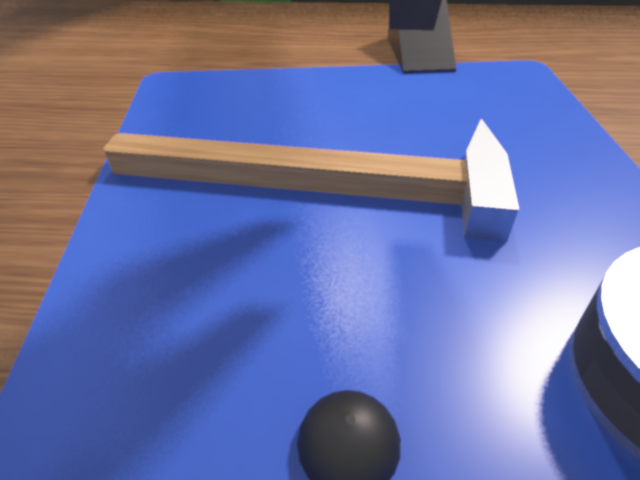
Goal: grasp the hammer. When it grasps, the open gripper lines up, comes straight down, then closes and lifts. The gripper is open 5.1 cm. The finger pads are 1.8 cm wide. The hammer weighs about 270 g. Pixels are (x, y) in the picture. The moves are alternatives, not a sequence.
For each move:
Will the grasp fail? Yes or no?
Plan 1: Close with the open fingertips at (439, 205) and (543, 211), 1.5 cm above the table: No
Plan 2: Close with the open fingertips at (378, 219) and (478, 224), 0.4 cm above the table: Yes
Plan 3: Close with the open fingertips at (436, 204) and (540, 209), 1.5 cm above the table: No
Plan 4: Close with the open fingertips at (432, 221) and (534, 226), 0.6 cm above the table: No
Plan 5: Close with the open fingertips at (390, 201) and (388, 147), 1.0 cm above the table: No
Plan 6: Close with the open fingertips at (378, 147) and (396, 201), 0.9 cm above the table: No
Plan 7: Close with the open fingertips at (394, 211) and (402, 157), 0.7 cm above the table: No
